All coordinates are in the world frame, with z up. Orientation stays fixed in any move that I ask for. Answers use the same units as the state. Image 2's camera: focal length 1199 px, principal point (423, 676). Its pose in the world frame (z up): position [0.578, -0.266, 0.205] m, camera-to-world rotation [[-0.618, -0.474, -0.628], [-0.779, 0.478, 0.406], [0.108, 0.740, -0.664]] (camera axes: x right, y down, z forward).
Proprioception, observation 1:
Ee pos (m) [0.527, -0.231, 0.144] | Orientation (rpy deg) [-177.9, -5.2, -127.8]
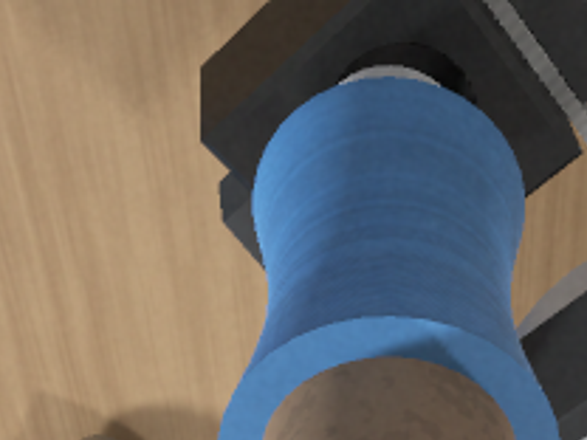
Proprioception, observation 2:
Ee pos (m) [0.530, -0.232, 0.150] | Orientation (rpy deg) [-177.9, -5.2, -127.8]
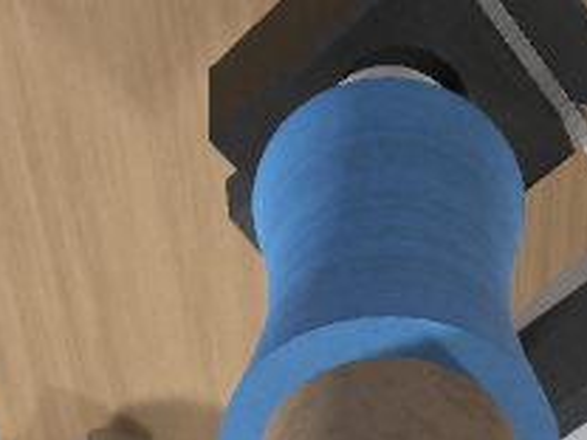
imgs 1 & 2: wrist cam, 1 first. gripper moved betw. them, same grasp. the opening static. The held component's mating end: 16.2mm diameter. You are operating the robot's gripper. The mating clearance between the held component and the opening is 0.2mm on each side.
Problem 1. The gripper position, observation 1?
[0.527, -0.231, 0.144]

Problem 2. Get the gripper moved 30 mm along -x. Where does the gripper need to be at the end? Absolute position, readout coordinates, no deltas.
[0.500, -0.232, 0.150]
